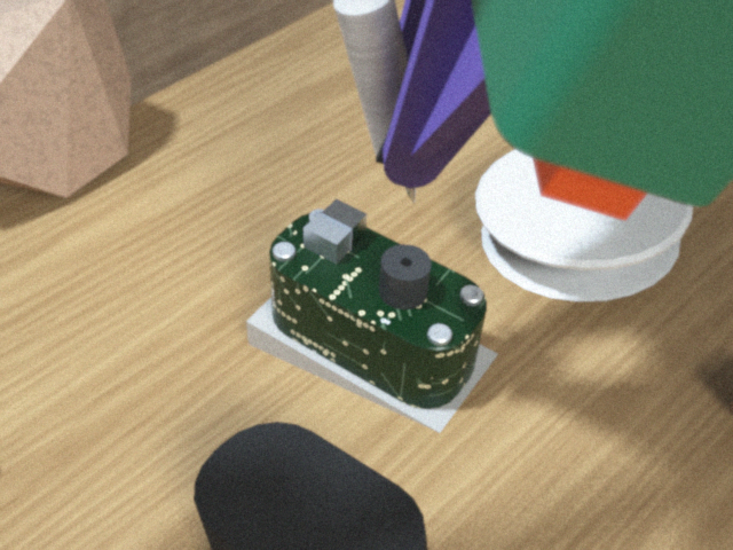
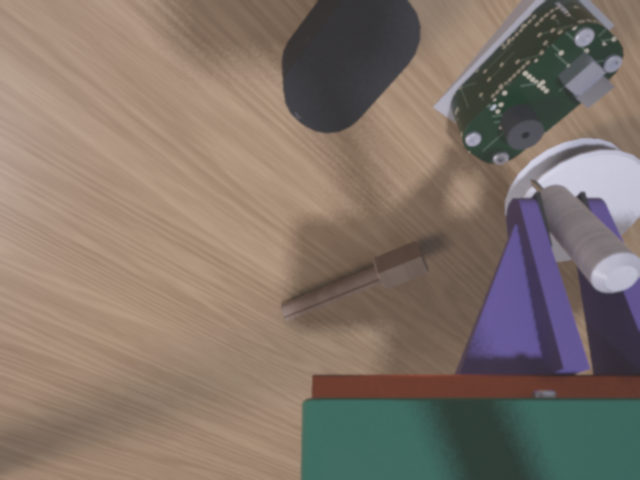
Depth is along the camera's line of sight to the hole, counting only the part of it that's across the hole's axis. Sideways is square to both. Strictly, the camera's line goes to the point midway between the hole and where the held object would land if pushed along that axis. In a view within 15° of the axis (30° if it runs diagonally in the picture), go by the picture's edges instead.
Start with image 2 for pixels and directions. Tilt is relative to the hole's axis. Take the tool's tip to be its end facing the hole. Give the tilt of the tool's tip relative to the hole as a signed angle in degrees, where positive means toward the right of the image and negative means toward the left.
-9°

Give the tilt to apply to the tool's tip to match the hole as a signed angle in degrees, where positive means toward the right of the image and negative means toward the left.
+9°

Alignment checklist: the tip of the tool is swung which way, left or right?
left

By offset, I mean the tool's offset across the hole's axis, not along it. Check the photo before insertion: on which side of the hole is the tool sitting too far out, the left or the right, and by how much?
The left, 4.3 mm

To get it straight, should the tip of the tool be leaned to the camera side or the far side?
Lean it 12° to the camera side.

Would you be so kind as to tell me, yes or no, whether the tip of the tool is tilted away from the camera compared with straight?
Yes

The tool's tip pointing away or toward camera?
away

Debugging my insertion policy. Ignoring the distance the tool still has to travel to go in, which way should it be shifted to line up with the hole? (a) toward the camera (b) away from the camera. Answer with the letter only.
b
